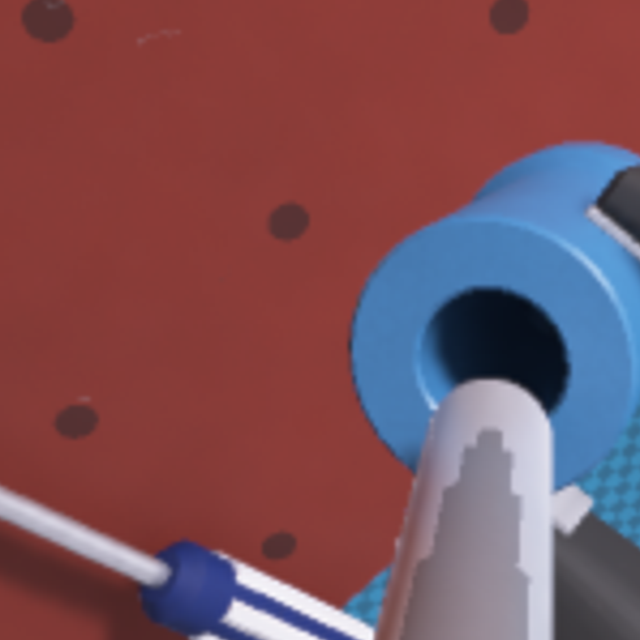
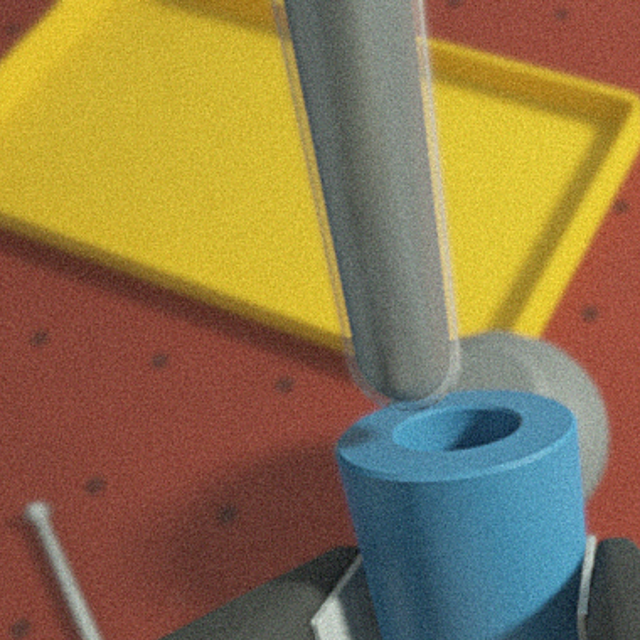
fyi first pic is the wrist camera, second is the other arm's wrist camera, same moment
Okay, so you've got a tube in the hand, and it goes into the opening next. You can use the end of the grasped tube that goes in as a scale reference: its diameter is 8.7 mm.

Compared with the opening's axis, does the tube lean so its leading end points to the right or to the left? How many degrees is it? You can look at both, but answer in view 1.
9° left
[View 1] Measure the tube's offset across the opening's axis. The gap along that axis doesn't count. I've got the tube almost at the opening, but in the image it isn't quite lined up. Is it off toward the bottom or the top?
bottom
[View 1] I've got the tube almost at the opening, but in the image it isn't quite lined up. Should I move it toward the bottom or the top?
top
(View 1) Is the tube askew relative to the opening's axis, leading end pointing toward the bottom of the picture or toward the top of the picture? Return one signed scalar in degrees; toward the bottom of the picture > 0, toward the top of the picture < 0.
-1
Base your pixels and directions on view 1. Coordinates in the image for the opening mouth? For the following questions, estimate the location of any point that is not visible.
(492, 364)
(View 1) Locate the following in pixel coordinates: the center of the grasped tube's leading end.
(491, 426)
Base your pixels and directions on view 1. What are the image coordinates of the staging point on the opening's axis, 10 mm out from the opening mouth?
(463, 393)
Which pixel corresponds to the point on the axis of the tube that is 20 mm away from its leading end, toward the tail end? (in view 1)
(481, 506)
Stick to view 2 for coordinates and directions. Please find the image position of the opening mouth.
(458, 426)
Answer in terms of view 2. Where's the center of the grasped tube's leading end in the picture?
(412, 405)
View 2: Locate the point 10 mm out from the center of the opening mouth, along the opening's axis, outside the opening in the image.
(440, 313)
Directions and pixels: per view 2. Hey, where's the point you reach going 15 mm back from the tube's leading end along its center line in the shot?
(382, 217)
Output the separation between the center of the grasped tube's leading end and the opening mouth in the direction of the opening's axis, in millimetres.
3
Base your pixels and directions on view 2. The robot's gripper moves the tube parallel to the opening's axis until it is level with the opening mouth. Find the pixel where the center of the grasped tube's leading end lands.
(418, 438)
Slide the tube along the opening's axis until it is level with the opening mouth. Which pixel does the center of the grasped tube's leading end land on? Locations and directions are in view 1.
(500, 417)
